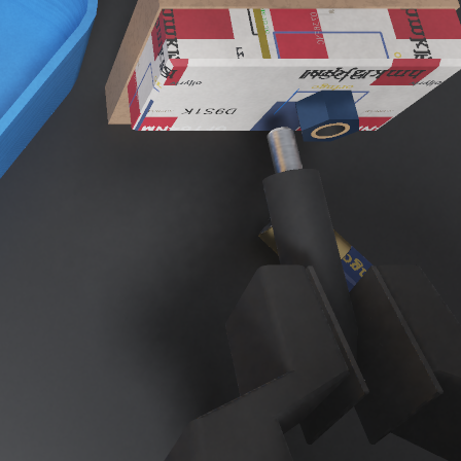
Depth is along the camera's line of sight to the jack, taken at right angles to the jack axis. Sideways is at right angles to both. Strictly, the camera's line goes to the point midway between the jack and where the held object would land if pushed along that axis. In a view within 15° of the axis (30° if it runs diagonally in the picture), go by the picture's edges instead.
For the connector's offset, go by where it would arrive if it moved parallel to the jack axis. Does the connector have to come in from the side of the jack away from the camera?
No
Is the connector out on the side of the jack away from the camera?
No
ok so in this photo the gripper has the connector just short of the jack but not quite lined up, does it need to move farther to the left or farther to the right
farther to the right
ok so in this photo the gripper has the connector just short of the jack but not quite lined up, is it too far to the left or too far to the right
too far to the left
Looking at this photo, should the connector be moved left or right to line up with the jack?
It should be moved right.
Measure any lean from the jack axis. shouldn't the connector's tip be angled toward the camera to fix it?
no
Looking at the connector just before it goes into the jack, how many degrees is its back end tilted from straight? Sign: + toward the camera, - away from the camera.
-4°
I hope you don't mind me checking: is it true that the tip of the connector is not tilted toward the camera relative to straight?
No
